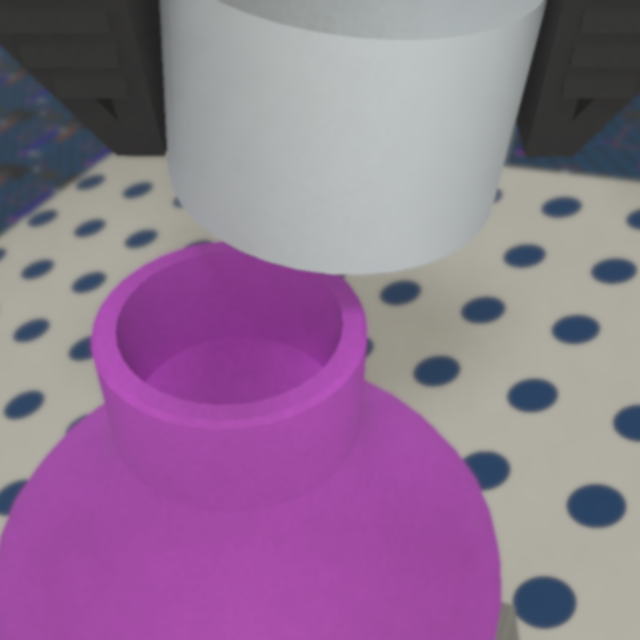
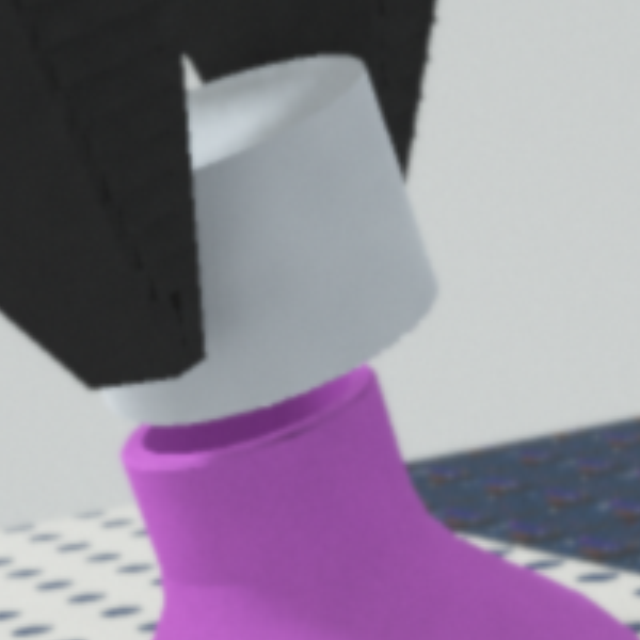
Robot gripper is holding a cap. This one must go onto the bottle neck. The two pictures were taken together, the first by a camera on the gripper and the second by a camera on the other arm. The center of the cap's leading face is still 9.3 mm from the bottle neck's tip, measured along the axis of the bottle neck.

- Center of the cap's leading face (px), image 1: [333, 172]
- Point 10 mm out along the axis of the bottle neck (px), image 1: [222, 238]
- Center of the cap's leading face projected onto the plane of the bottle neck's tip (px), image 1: [332, 247]
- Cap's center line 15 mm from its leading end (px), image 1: [349, 23]
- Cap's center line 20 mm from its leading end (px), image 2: [197, 141]
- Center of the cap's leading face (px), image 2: [272, 343]
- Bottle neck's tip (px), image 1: [230, 321]
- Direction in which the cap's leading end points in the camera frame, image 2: [0.33, 0.86, 0.38]

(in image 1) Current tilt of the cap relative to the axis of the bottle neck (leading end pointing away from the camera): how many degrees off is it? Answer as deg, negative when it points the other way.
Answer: 0

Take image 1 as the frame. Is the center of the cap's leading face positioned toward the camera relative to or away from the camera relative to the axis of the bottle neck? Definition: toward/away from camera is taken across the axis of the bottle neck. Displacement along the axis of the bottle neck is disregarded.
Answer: Away

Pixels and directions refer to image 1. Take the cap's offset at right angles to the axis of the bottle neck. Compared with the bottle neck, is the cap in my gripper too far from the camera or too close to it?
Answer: It's too far from the camera.
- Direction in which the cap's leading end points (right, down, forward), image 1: [-0.10, 0.67, 0.74]
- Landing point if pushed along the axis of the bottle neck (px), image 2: [302, 435]
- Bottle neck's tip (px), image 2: [246, 408]

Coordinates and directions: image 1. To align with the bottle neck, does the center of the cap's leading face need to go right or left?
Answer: Left

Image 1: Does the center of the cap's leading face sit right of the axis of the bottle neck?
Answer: Yes

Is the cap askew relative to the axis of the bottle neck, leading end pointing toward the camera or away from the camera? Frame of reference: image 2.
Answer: Away

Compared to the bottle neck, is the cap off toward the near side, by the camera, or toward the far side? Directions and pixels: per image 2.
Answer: Toward the near side, 14.9 mm.

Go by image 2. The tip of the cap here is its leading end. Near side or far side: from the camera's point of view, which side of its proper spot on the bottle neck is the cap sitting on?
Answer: Near side
